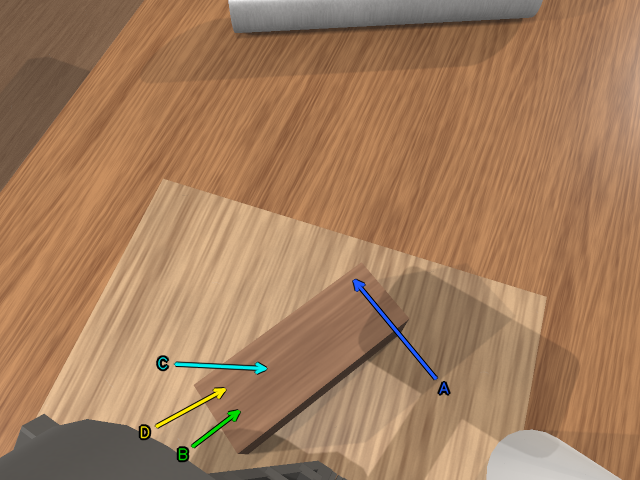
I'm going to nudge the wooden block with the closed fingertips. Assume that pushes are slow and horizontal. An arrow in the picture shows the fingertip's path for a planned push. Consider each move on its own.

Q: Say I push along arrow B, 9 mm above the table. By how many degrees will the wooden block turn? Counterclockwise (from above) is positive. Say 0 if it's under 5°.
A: 0

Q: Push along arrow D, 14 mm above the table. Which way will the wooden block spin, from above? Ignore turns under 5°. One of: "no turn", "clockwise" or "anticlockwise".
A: no turn
